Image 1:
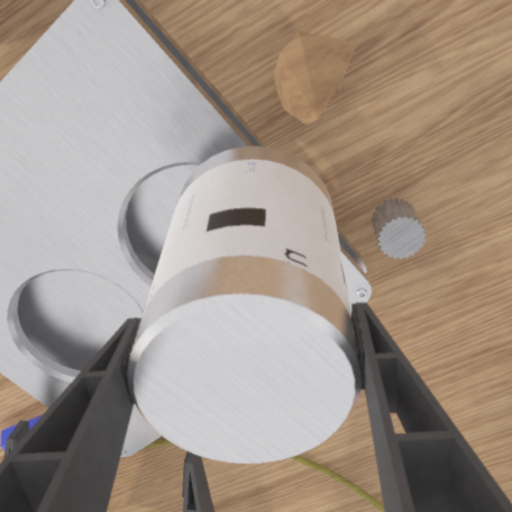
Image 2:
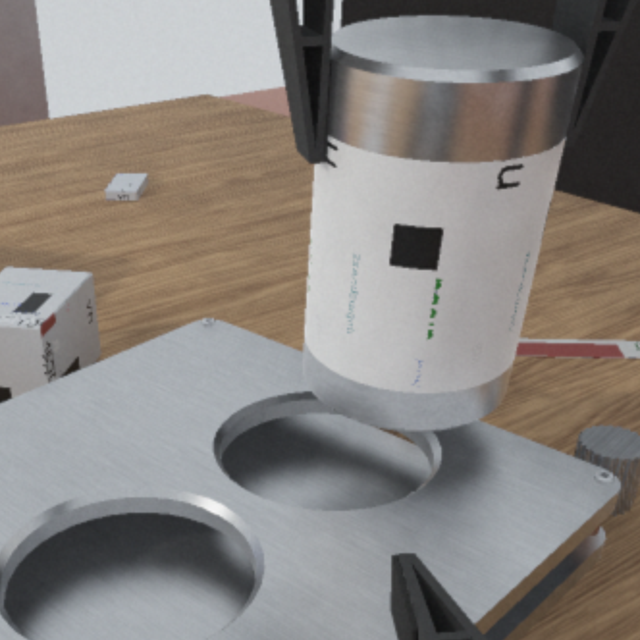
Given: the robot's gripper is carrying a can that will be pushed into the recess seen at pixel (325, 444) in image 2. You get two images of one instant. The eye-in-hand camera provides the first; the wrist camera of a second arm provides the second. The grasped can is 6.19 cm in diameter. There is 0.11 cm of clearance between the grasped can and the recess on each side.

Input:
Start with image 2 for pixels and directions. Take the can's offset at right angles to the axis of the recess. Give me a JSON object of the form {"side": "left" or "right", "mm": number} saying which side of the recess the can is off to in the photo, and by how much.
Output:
{"side": "right", "mm": 21}
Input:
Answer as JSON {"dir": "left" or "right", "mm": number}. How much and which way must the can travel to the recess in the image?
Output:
{"dir": "left", "mm": 21}
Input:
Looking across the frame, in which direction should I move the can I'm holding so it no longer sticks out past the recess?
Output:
To the left.
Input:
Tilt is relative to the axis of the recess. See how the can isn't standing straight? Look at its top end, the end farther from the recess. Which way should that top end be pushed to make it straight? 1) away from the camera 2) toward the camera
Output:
1
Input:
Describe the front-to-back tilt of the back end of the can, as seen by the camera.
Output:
Leaning toward the camera
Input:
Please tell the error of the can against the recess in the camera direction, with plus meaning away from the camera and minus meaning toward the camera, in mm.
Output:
+22 mm
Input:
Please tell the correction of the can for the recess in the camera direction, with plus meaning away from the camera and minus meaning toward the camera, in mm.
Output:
-22 mm
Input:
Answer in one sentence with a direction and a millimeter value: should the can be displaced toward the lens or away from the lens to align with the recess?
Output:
It should be displaced 22 mm toward the lens.
